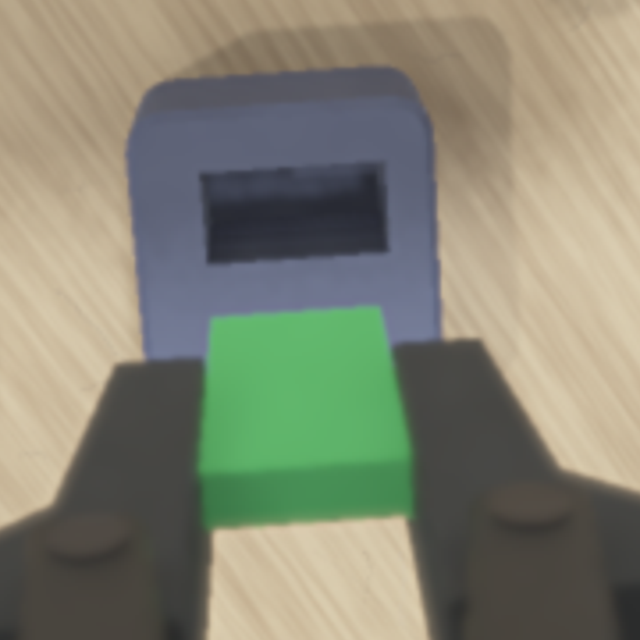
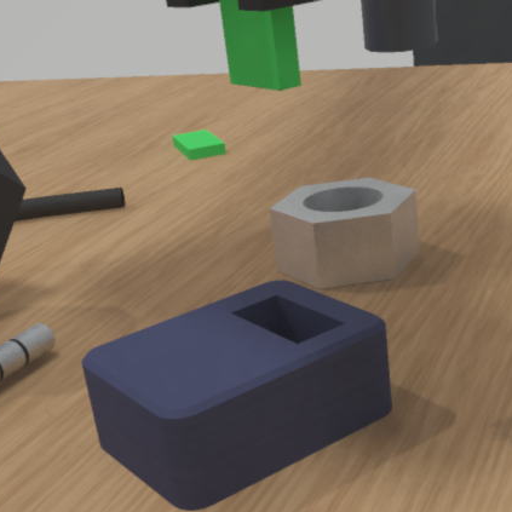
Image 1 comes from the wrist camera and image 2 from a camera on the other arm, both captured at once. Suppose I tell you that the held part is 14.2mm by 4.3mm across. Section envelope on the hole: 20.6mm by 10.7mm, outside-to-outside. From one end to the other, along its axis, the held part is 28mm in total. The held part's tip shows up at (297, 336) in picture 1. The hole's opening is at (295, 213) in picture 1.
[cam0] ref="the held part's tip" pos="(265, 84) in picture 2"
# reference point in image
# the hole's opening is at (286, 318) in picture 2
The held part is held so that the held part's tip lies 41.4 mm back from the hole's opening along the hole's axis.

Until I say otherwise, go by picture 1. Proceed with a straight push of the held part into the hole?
Yes. It's lined up and straight, so guide it straight in.
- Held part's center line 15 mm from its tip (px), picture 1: (302, 410)
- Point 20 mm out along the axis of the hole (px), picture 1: (300, 273)
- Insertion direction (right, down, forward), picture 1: [-0.03, -0.22, 0.98]
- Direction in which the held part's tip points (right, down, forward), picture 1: [-0.03, -0.22, 0.98]
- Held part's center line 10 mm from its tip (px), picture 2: (257, 22)
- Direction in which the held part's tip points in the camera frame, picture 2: [0.10, 0.91, 0.41]
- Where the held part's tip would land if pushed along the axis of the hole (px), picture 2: (292, 313)
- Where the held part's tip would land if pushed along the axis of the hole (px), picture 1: (287, 196)
